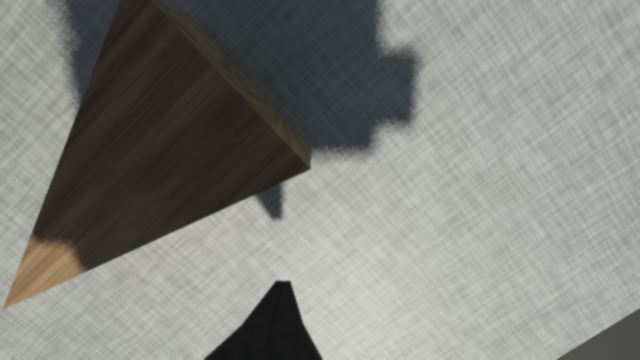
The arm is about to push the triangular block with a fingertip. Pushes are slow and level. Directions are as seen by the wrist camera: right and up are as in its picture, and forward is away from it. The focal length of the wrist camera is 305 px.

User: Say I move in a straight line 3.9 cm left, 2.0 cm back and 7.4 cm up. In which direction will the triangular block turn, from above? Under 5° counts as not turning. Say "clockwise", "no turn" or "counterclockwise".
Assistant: counterclockwise

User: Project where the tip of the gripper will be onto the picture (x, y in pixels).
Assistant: [125, 53]

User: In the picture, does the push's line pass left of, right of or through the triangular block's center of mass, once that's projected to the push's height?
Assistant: Right of it

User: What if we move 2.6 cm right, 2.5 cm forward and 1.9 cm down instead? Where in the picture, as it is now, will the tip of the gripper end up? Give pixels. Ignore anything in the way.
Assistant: [354, 322]

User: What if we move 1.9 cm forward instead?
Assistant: [289, 283]

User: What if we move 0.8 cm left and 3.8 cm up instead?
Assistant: [259, 188]

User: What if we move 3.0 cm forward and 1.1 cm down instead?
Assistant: [292, 300]
